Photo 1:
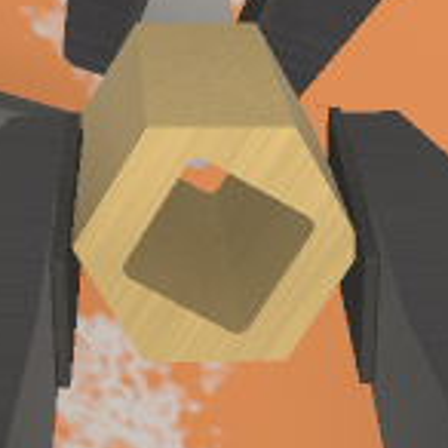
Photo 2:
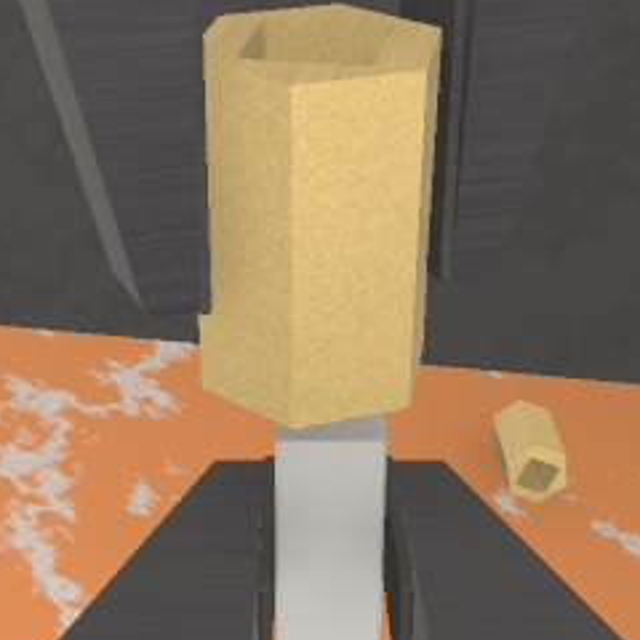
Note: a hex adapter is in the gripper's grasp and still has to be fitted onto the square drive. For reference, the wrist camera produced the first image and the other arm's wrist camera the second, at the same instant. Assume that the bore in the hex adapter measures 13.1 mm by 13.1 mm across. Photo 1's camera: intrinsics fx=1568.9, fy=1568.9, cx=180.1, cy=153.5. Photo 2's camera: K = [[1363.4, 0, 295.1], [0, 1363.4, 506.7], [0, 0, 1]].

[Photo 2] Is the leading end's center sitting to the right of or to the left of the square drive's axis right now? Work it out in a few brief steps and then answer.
Leading end at (314, 370), square drive at (329, 416)
Gap along the axis ≈ 6.7 mm
Pushed straight on, it lands at (314, 424)
Its miss has a component of 15.2 px left
Scale that way ≈ 8.72 px/mm
Offset = 15.2 / 8.72 = 1.7 mm
So: Left
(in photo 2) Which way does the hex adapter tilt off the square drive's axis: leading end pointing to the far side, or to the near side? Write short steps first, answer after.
If it were straight, the hex adapter would be seen about 66° from end-on
It's seen about 60° from end-on
Its rear end leans 66 - 60 = 6° to the near side, so its leading end points to the far side
So: Far side
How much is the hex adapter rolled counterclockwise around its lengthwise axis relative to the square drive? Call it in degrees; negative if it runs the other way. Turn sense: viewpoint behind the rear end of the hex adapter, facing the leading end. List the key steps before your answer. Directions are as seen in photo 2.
Across its leading end, its midline runs from (216, 361) to (415, 380)
Matched to the square drive, that would run from (213, 370) to (416, 370)
So it's rolled about 11° clockwise
So: -11
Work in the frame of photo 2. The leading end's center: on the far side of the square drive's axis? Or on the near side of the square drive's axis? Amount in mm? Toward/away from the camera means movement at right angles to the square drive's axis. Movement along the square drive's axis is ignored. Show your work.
Photo 2: leading end at (314, 370), square drive at (329, 416)
Photo 1: leading end at (193, 120), square drive at (171, 107)
Let g be the gap along the axis, d the offset away from photo 2's camera, and s the offset to the right in photo 2
s ≈ -1.7 mm
In photo 2 it looks 5.1 mm out along the axis: 0.9 g + 0.43 d = 5.1
In photo 1 it looks 1.5 mm out along the axis: 0.4 g + 0.85 d - 0.35 s = 1.5
Solving: g = 6.7 mm, d = -2.1 mm
So: 2.1 mm to the near side
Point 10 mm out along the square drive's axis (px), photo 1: (172, 144)
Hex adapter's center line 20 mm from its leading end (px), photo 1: (206, 183)
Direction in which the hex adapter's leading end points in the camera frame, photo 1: [-0.05, -0.33, 0.94]
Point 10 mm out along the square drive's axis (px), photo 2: (330, 335)
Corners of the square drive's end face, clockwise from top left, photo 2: (275, 393), (381, 393), (388, 441), (274, 441)
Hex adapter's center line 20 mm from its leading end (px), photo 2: (316, 201)
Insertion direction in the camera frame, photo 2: [0.00, 0.87, 0.49]
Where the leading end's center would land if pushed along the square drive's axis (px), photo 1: (192, 97)
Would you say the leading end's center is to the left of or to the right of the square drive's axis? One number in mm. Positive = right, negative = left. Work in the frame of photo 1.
+2.4
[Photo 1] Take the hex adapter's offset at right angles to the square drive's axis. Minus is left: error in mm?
2.4 mm
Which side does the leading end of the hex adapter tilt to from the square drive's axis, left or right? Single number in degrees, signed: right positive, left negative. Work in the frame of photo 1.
-2
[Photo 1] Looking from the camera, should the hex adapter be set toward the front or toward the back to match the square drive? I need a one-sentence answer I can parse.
It should be set toward the back.
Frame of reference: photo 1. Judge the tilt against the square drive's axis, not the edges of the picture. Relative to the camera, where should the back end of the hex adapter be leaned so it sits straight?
Away from the camera
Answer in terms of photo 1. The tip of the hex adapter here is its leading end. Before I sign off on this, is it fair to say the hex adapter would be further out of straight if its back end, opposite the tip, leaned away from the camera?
No
